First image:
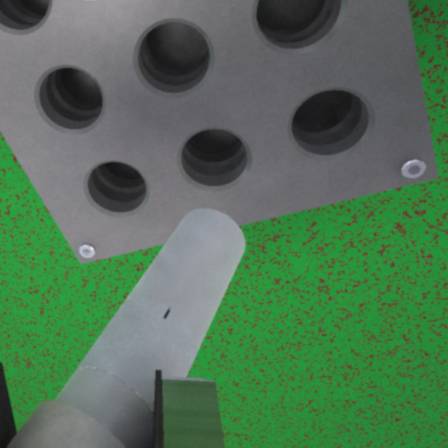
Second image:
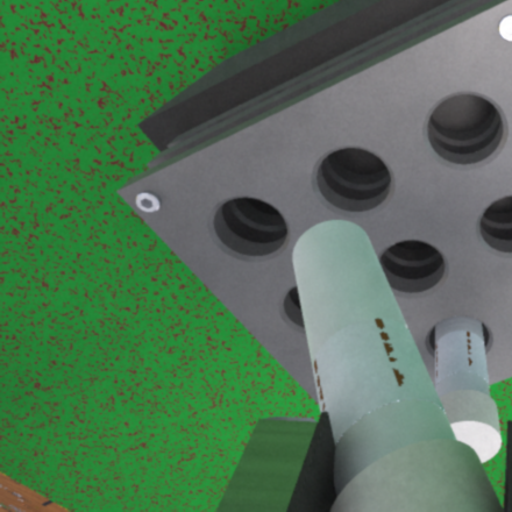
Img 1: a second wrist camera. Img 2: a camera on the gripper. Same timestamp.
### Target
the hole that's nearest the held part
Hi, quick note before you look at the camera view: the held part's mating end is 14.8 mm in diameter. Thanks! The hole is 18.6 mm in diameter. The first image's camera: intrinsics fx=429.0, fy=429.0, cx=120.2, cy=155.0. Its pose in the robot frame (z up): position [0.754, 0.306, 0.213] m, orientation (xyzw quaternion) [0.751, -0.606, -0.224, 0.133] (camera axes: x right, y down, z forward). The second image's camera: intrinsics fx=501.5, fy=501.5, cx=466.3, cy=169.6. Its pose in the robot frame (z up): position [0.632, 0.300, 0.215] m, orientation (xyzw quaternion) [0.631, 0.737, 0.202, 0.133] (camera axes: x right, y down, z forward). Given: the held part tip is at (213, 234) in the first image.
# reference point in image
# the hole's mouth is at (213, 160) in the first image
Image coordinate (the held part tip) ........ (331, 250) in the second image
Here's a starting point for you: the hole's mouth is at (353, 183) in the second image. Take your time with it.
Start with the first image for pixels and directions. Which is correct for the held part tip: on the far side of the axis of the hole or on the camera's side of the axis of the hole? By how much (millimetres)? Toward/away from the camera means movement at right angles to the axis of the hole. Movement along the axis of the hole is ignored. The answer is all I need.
2.0 mm to the far side
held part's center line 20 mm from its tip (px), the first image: (178, 294)
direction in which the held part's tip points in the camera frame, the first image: [0.50, -0.43, 0.75]
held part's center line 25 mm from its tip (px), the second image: (359, 338)
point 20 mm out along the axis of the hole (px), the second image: (340, 228)
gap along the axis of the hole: 30.6 mm
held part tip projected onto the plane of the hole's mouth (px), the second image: (353, 175)
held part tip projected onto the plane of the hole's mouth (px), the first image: (212, 166)
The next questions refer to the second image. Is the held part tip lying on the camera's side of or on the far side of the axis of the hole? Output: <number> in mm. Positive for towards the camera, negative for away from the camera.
2.0
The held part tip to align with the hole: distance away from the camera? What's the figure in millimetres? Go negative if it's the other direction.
2.0
